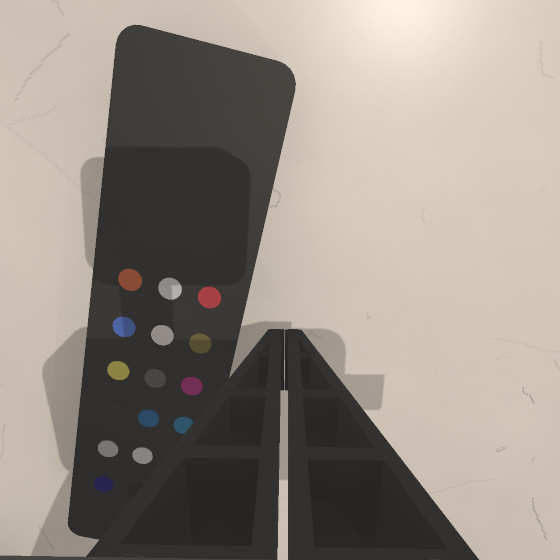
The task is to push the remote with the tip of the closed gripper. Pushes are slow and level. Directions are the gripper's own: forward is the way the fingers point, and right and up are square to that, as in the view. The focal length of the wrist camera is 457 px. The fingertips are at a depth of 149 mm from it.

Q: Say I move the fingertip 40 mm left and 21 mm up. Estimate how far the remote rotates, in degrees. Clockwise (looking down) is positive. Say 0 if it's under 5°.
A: -22

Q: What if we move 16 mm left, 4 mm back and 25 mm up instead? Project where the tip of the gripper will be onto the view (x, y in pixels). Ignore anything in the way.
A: (230, 266)

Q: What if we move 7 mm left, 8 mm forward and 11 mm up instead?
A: (265, 295)
